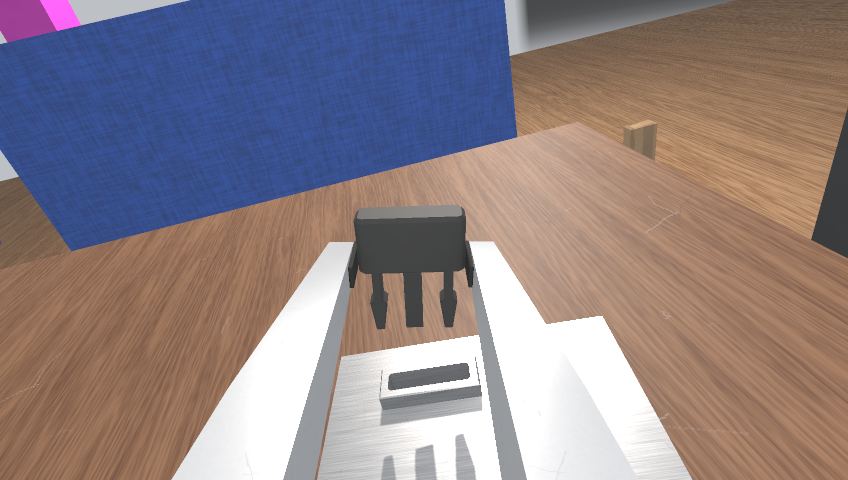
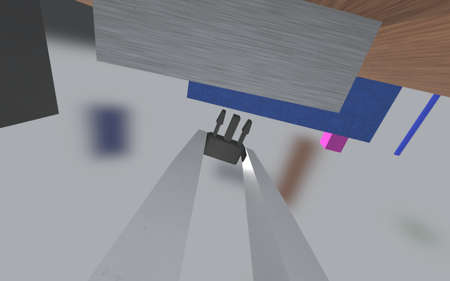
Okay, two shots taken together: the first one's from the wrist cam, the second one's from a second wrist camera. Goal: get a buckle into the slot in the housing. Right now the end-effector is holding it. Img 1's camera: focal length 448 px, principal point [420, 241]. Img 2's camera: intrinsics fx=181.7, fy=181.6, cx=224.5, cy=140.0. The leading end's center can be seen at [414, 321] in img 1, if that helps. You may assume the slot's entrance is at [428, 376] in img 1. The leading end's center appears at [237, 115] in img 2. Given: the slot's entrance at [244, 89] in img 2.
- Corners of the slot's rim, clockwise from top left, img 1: [388, 373], [468, 361], [470, 378], [387, 390]
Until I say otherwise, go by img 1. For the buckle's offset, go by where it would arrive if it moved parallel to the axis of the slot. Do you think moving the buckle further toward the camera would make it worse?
No
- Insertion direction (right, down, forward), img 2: [0.21, -0.89, -0.40]
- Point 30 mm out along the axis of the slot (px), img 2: [233, 131]
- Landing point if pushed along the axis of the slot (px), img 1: [427, 366]
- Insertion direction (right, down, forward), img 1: [0.20, 0.84, 0.50]
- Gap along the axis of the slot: 19.4 mm
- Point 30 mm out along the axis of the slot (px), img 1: [408, 303]
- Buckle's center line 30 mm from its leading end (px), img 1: [410, 235]
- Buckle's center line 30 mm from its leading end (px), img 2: [222, 149]
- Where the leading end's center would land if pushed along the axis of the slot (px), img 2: [243, 88]
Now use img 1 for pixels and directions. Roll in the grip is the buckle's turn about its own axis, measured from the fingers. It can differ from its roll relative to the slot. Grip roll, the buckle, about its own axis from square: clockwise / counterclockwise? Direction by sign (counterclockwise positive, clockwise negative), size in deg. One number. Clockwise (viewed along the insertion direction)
0.0
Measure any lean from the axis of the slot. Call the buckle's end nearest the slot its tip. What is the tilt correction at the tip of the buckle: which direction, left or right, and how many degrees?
Right, 9.7°
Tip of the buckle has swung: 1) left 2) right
1
